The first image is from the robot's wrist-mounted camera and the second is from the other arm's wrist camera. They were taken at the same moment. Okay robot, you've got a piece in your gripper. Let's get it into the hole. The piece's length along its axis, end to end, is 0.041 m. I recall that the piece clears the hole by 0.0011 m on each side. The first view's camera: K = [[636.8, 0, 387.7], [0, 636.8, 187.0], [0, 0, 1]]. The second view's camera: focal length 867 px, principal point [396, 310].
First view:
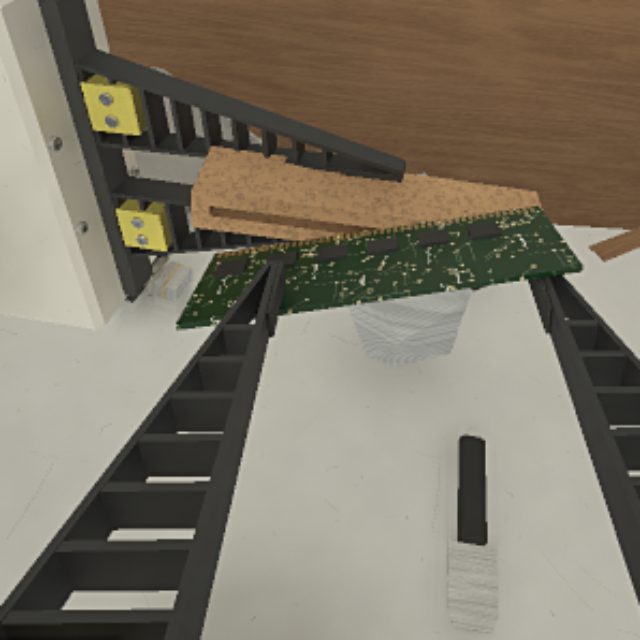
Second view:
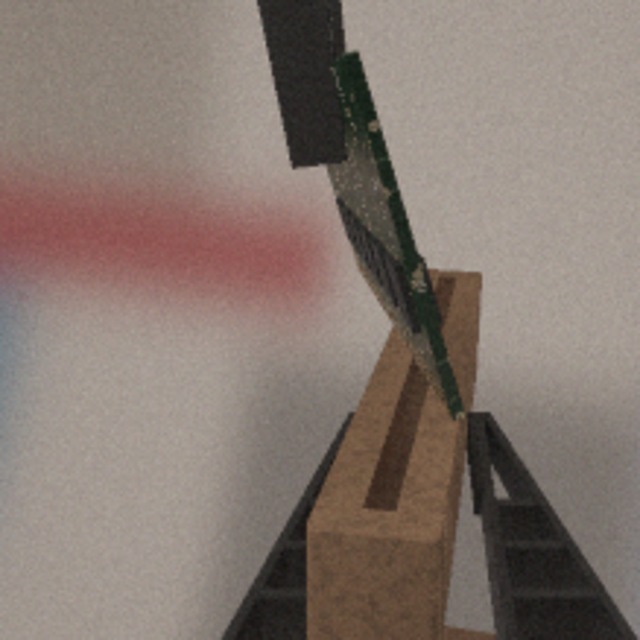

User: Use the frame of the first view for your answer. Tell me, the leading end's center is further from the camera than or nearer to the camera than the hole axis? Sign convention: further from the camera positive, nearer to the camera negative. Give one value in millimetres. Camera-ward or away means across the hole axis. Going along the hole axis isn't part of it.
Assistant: -5.1

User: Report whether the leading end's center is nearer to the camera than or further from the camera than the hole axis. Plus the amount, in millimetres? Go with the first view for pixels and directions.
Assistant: Nearer, 5.1 mm

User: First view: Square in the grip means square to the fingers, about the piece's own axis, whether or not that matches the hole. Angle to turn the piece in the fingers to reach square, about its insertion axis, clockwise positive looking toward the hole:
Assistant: +7.6°

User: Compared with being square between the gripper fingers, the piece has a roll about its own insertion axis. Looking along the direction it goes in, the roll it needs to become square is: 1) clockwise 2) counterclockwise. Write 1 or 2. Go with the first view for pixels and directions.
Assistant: 1

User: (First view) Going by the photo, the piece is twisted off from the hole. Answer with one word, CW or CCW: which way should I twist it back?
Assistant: CW

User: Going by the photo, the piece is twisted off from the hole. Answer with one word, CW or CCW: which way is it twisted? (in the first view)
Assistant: CCW

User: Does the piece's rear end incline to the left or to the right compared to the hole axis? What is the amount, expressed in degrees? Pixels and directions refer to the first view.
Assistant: Right, 1.7°

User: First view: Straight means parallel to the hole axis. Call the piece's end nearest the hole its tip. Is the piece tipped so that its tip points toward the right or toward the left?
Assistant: Its tip points toward the left.

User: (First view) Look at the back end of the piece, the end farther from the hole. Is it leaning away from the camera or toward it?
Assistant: Toward it
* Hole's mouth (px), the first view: [371, 232]
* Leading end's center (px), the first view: [376, 231]
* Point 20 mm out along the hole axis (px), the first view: [368, 278]
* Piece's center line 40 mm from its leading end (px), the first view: [378, 296]
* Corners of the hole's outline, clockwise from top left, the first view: [210, 206], [528, 248], [524, 257], [210, 216]
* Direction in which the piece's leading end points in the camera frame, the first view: [-0.03, -0.31, 0.95]
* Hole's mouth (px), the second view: [424, 355]
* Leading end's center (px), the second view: [395, 320]
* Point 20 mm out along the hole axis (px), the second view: [429, 237]
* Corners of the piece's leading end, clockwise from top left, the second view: [360, 272], [367, 270], [462, 410], [448, 415]
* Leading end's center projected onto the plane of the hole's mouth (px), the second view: [394, 351]
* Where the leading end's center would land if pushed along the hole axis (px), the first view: [377, 219]

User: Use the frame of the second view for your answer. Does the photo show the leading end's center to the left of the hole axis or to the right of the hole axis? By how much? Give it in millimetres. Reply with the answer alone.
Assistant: Left, 5.0 mm

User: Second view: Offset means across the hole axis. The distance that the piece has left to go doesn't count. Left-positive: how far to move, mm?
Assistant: -5.0 mm
